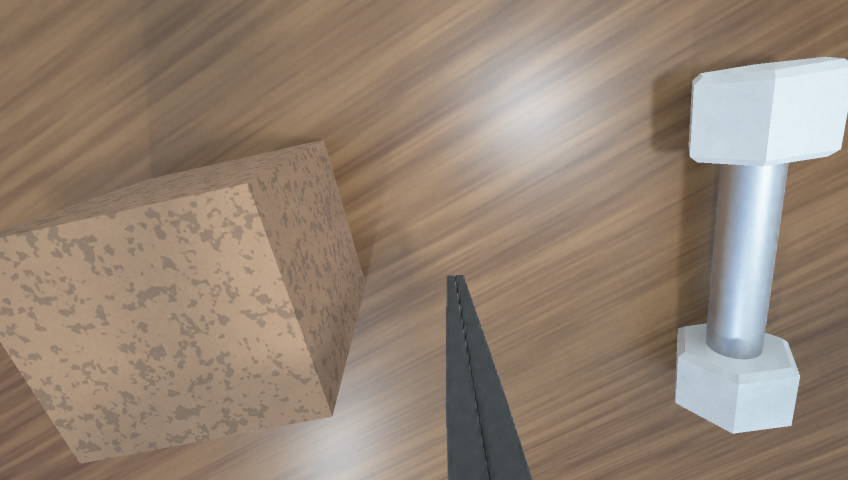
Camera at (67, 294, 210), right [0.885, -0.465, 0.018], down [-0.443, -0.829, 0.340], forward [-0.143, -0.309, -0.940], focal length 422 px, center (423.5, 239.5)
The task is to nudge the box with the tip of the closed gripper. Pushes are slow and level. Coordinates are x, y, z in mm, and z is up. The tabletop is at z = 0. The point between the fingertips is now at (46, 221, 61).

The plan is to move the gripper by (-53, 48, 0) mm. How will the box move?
It slides, and turns counterclockwise by about 5° (seen from above).

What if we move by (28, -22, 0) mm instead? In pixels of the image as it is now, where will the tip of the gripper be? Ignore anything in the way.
(541, 303)

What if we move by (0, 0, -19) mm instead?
(451, 269)
